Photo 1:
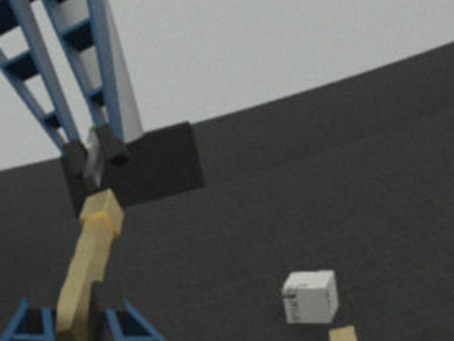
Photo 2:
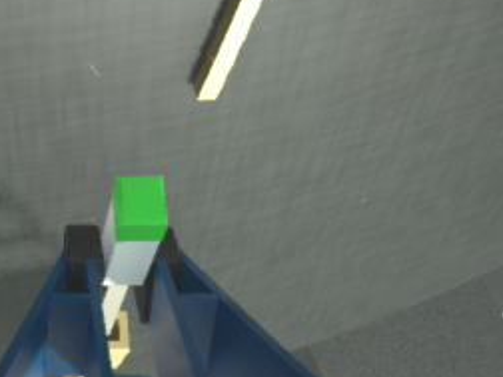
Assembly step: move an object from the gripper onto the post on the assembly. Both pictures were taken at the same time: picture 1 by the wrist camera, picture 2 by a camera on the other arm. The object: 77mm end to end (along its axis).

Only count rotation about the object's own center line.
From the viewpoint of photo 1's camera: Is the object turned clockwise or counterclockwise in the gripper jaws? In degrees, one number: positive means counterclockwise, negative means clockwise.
32

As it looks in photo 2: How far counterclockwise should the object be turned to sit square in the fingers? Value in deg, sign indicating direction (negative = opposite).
32

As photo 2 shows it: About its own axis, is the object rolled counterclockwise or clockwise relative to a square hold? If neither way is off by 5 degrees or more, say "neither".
Clockwise
